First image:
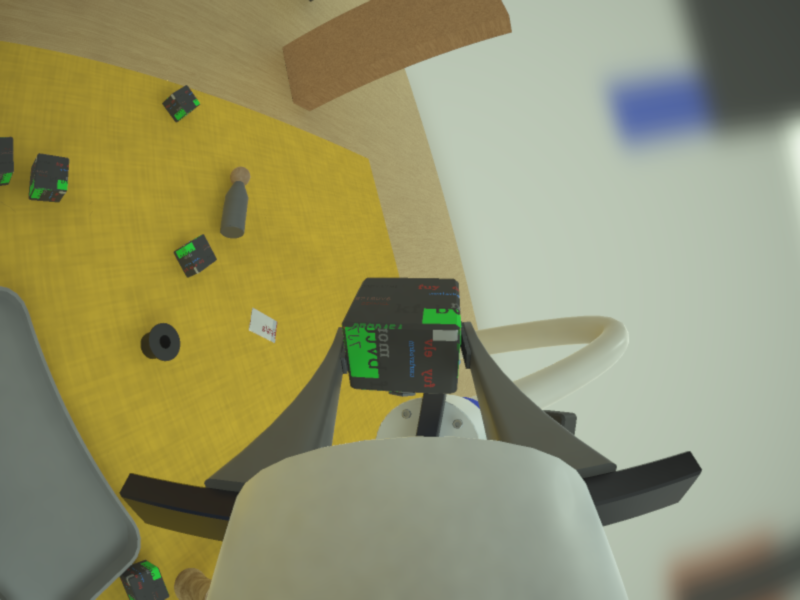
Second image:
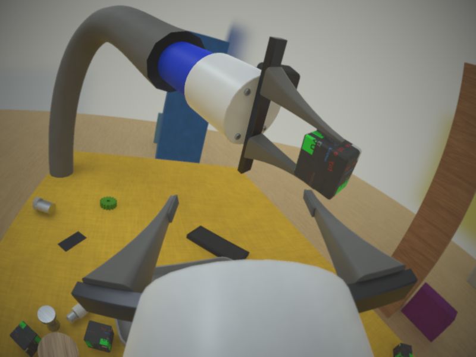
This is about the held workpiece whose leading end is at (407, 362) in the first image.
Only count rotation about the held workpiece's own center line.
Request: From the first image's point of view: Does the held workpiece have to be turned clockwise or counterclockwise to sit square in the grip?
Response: Counterclockwise

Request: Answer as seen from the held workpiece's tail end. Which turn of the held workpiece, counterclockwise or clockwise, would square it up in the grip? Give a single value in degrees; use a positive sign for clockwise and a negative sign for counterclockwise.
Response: -7

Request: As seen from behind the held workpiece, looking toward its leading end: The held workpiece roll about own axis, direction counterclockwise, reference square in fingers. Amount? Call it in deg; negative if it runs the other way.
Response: -7

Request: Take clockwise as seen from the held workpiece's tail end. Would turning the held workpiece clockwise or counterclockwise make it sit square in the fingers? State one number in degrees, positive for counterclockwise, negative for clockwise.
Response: 7
